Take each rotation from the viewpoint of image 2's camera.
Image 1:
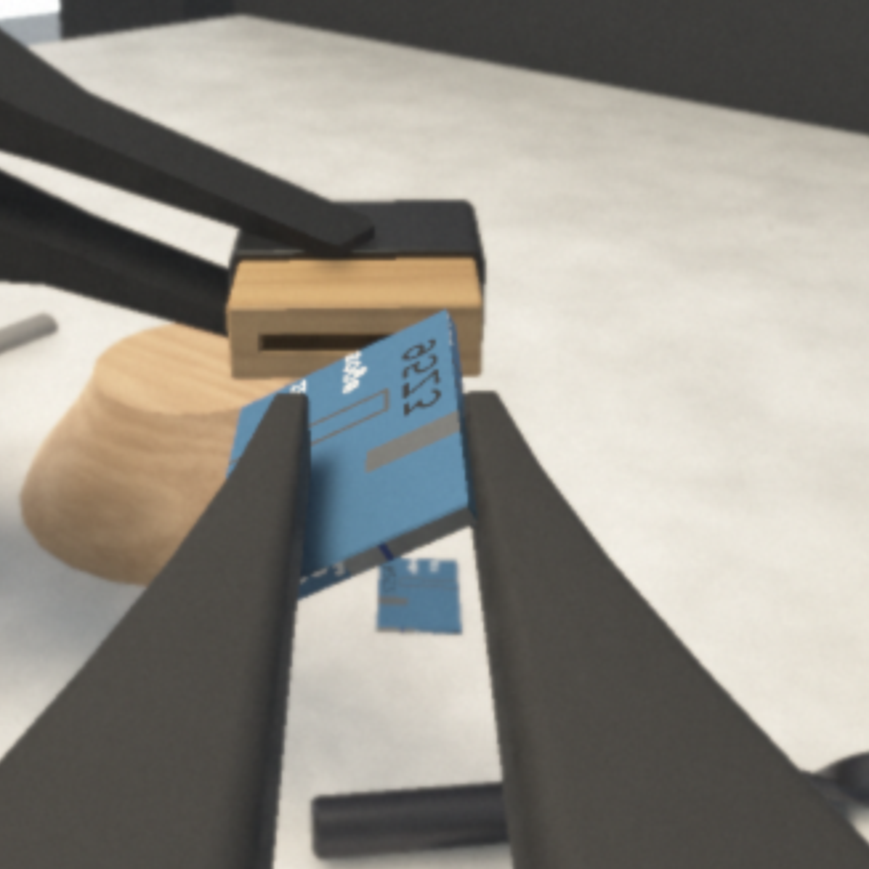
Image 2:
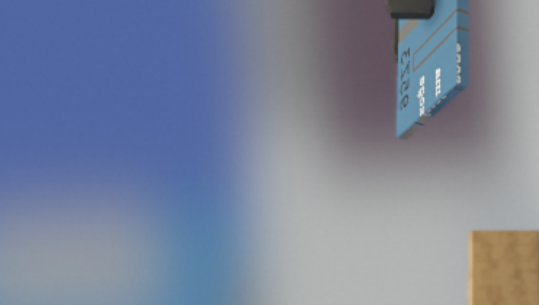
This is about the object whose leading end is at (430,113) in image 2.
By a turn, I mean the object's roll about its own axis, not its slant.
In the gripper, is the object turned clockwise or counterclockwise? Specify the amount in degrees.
28 degrees clockwise
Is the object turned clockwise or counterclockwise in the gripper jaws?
Clockwise
